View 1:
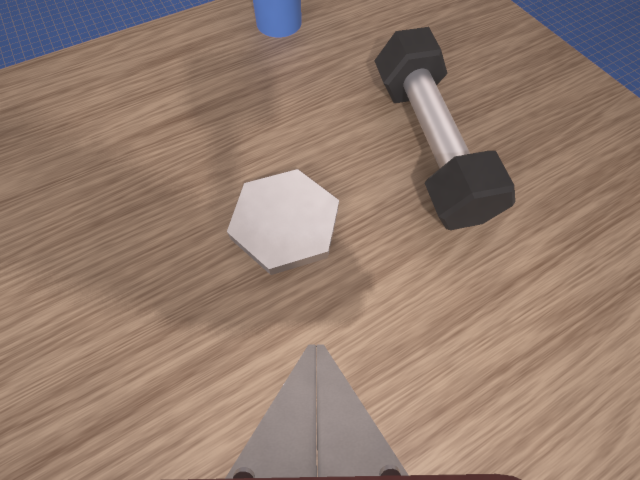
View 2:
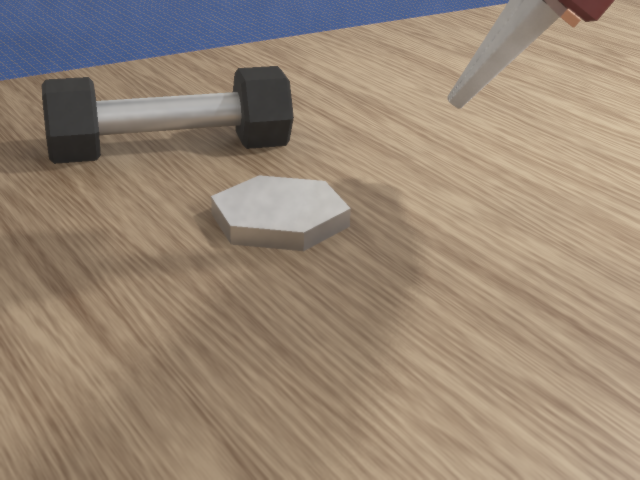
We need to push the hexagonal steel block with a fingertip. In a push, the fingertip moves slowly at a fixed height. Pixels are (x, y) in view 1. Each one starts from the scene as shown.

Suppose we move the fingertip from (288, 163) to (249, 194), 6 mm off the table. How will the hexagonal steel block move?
It slides, and turns counterclockwise by about 20° (seen from above).

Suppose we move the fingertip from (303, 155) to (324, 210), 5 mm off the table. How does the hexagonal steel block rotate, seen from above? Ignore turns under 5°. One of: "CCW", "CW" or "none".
CW

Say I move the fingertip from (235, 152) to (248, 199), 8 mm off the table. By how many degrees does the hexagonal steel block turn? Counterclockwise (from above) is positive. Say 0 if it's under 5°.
14

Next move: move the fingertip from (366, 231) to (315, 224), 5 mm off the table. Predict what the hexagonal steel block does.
It slides along with almost no turn.

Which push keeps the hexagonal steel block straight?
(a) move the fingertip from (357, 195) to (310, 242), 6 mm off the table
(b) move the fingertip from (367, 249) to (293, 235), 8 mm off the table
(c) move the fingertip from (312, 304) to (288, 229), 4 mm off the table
(c)

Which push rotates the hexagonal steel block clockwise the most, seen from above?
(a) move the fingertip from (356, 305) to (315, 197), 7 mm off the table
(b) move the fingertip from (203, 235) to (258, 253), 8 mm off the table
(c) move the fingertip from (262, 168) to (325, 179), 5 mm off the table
(c)

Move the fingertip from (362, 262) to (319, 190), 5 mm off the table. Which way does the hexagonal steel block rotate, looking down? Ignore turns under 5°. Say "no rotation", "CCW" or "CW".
CCW

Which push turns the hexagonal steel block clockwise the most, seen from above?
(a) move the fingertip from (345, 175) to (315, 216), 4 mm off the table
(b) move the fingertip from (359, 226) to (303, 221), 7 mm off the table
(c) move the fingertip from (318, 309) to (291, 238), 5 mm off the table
(a)
